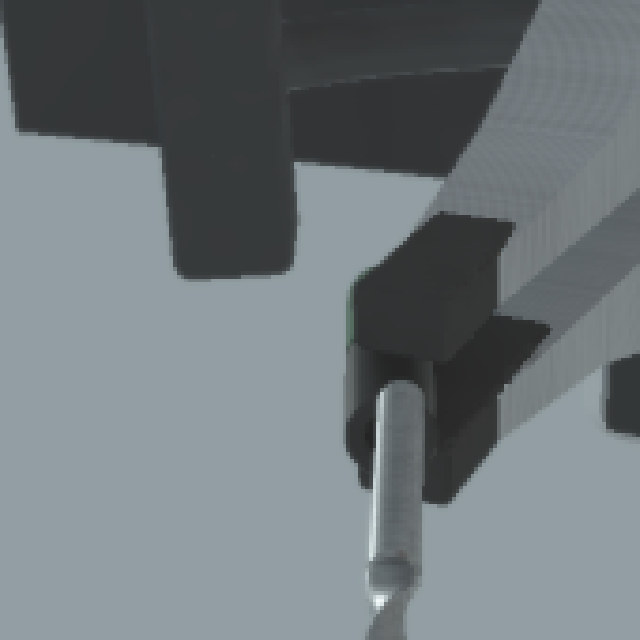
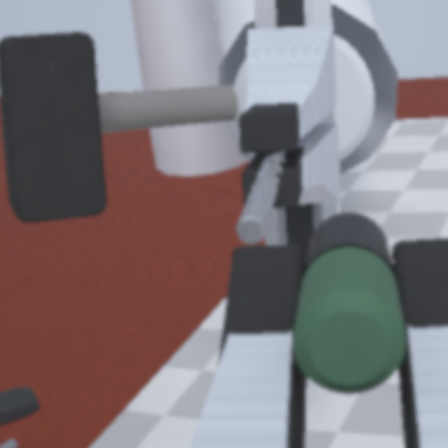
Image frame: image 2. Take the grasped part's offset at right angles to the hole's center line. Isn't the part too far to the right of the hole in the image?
No
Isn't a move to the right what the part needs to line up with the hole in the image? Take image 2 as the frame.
Yes
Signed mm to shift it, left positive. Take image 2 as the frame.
-14.7 mm
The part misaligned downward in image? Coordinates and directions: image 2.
Yes
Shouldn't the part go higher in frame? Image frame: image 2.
Yes
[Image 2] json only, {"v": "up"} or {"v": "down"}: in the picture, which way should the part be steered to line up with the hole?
{"v": "up"}
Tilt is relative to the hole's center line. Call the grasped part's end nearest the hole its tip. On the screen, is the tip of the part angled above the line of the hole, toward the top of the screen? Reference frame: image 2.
No
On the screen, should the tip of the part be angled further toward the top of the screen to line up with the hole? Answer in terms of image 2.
Yes
